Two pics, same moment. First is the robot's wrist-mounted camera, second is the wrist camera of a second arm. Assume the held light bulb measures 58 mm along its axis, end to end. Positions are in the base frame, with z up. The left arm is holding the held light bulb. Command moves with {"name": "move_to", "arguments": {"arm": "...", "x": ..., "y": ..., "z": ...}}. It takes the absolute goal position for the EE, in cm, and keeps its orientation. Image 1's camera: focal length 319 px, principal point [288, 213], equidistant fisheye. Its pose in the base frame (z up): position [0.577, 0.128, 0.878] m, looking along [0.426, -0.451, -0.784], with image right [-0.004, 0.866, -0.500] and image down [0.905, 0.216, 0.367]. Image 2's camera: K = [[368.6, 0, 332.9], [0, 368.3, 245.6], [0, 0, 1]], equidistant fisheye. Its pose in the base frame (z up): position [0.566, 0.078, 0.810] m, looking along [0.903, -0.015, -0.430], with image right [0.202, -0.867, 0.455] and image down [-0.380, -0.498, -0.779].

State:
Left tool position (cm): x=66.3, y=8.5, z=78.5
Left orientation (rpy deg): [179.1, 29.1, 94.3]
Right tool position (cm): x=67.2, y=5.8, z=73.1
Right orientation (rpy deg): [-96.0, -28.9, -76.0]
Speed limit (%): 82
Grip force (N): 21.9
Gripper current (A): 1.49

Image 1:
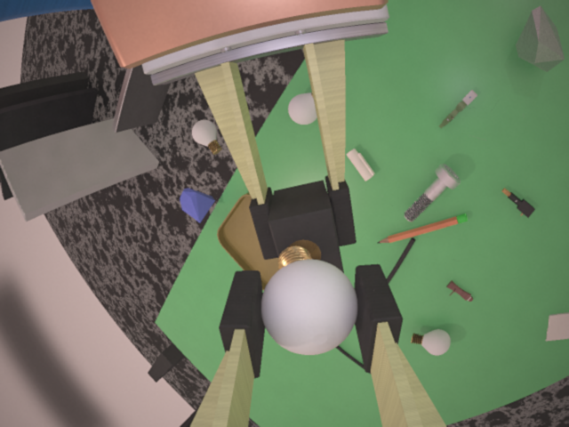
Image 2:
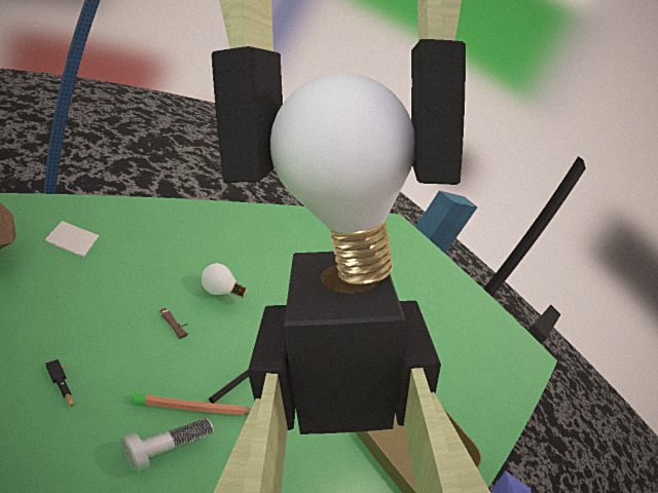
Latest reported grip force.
21.9 N
